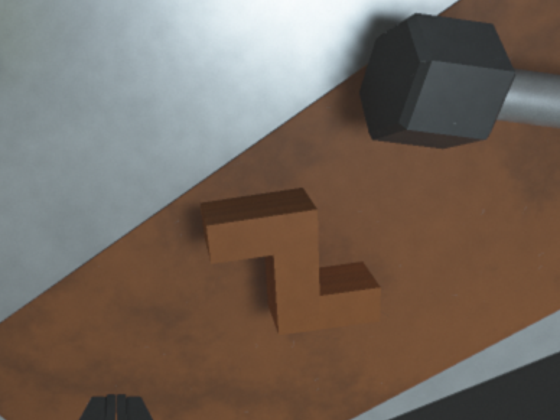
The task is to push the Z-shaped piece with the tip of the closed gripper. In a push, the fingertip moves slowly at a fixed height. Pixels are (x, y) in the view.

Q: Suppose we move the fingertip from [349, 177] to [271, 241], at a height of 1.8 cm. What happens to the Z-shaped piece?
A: It slides, and turns counterclockwise by about 35° (seen from above).
